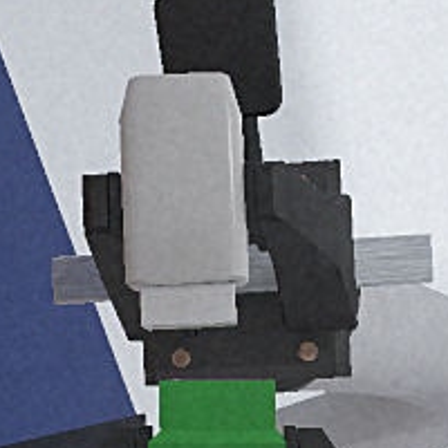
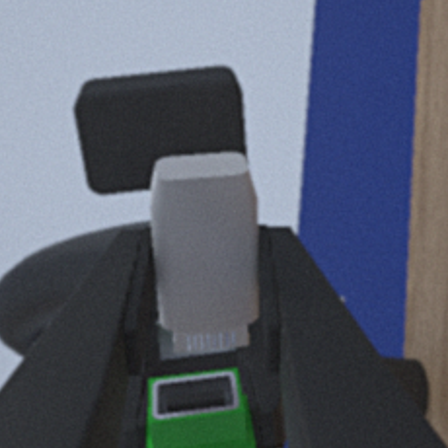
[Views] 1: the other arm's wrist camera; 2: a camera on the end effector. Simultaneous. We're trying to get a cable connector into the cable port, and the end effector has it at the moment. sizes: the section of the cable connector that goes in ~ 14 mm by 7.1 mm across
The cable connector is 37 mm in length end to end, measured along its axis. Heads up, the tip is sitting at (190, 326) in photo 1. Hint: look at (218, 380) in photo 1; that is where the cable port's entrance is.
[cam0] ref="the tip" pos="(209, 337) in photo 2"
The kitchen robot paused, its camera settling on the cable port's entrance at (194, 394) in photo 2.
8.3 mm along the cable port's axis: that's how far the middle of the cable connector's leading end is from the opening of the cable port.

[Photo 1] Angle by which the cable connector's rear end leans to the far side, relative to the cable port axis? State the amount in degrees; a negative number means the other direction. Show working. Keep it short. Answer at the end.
If it were straight, the cable connector would be seen about 93° from end-on
It's seen about 94° from end-on
Its rear end leans 94 - 93 = 1° to the far side, so its tip points to the near side
Answer: 1
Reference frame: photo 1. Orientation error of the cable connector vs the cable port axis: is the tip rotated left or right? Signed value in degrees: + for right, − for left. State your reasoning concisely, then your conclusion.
Tip at (190, 326)
30 mm back along its center line: (181, 132)
If it were straight, that would be at (191, 132)
The difference has a component of 9.2 px left
At about 6.52 px/mm, that's 9.2 / 6.52 = 1.4 mm
Its rear end leans asin(1.4 / 30) = 3° that way, so its tip points right
Answer: 3
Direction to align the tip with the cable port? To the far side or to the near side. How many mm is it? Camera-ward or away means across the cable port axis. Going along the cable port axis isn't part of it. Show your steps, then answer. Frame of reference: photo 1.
Photo 1: tip at (190, 326), cable port at (218, 380)
Photo 2: tip at (209, 337), cable port at (194, 394)
Let g be the gap along the axis, d the offset away from photo 1's camera, and s the offset to the right in photo 1
s ≈ -4.4 mm
In photo 1 it looks 8.2 mm out along the axis: 1.0 g + 0.02 d = 8.2
In photo 2 it looks 9.9 mm out along the axis: 0.69 g - 0.73 d - 0.01 s = 9.9
Solving: g = 8.3 mm, d = -5.6 mm
Answer: far side, 5.6 mm
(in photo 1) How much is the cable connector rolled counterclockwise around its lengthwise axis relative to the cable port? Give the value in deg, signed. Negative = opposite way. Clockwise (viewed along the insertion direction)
1
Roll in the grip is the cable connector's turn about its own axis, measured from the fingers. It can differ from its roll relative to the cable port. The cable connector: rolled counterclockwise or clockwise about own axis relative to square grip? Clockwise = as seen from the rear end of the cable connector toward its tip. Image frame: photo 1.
counterclockwise
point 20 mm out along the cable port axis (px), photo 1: (218, 256)
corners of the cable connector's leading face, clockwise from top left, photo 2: (173, 328), (242, 321), (248, 346), (174, 353)
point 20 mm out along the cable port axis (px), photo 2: (184, 312)
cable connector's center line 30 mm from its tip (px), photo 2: (203, 203)
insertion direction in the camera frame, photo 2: [0.08, 0.90, 0.43]
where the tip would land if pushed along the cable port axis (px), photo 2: (213, 368)
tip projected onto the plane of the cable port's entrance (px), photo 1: (190, 381)
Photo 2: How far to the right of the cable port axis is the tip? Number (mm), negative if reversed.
4.2
